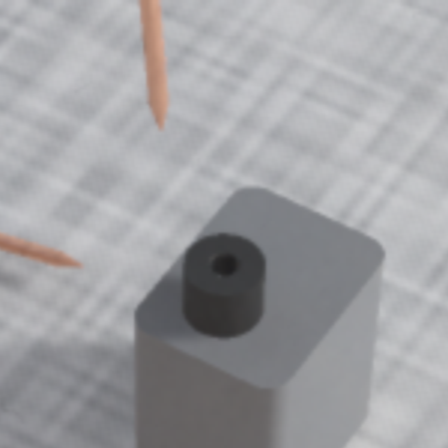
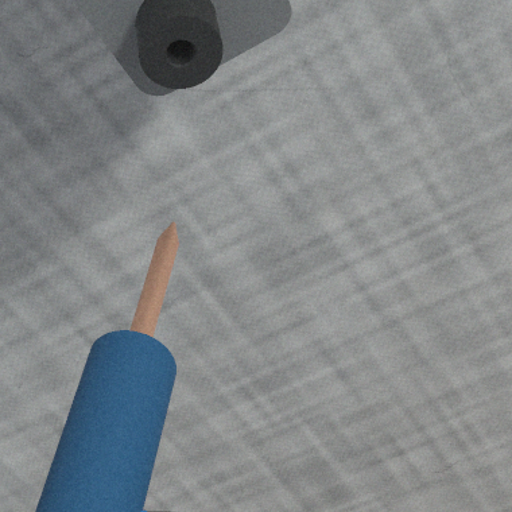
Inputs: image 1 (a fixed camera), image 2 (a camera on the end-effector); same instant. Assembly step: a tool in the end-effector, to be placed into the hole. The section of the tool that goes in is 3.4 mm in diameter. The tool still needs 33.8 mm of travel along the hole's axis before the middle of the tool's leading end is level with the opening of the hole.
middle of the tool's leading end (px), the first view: (161, 130)
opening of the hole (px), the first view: (224, 264)
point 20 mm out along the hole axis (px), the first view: (226, 183)
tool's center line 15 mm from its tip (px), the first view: (153, 49)
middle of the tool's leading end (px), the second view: (173, 223)
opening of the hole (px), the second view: (180, 53)
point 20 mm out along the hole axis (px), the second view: (191, 116)
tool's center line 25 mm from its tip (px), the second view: (142, 328)
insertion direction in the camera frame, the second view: [0.01, -0.62, 0.78]
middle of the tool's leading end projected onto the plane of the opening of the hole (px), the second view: (159, 106)
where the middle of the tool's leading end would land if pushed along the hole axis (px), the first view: (160, 270)
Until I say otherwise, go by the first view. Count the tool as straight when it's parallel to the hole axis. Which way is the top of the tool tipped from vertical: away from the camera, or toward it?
away
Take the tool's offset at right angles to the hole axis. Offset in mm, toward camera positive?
1.7 mm
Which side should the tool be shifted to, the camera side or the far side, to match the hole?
The far side, 1.7 mm.
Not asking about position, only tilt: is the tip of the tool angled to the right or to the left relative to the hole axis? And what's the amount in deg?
5° right
